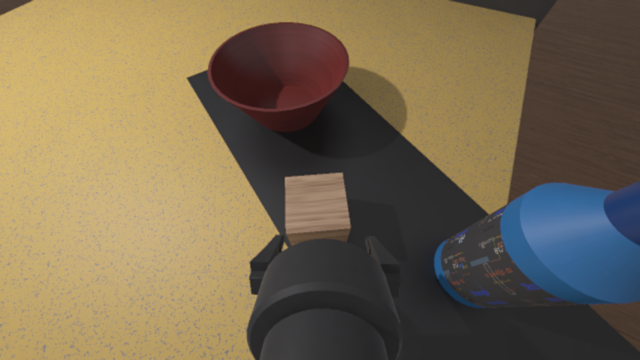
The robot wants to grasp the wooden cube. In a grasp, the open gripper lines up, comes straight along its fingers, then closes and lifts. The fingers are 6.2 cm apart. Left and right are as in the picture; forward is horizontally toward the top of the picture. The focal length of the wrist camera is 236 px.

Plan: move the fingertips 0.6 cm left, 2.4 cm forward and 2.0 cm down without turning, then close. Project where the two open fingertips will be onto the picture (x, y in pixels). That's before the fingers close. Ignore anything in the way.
(283, 217) and (352, 218)

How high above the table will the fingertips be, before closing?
4.5 cm

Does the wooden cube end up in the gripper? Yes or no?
Yes
